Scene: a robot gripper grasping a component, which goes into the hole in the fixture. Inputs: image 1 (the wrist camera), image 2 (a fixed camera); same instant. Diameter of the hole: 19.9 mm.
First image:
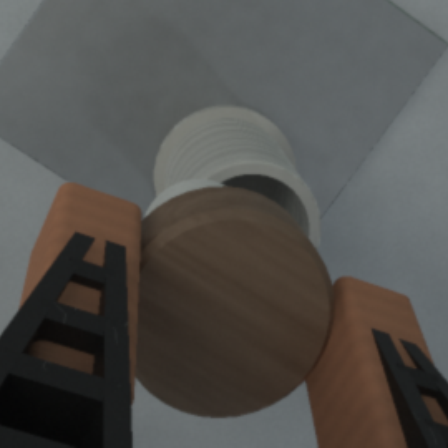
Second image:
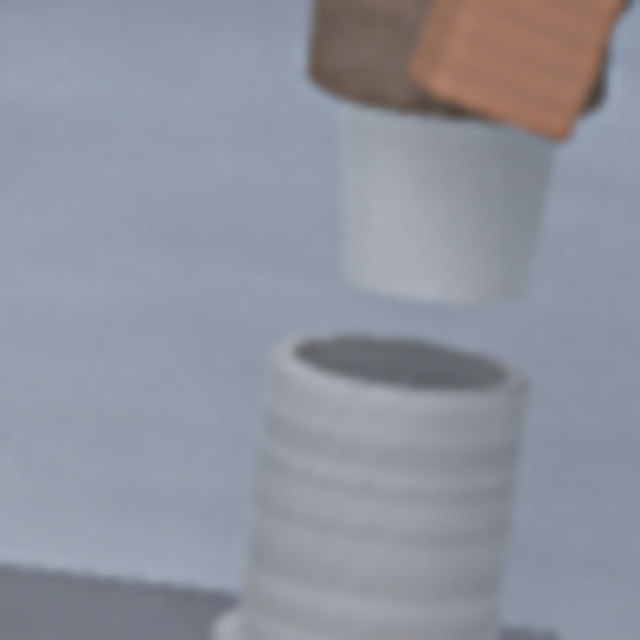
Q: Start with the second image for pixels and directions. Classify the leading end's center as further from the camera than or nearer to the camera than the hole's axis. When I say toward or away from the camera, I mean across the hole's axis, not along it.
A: Nearer

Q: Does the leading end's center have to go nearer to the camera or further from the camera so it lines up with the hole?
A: Further

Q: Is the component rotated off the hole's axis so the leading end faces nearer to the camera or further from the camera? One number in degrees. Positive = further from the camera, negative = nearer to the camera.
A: -1

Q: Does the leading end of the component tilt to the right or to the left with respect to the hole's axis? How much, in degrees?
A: Right, 1°

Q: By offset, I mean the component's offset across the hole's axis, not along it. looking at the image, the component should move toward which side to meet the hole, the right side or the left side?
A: the left side

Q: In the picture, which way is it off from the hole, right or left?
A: right
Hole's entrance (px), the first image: (250, 232)
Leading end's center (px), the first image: (196, 232)
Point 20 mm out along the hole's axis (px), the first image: (274, 287)
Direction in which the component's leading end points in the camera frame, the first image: [-0.11, -0.12, 0.99]
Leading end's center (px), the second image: (435, 283)
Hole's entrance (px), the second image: (400, 363)
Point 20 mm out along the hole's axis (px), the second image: (427, 149)
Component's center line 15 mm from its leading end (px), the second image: (452, 118)
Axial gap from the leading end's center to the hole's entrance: 1.01 cm
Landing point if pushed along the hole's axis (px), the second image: (421, 392)
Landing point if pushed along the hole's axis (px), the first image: (189, 208)

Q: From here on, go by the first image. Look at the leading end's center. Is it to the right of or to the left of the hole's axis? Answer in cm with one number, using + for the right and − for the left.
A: -0.79

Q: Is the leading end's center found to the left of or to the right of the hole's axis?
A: Left
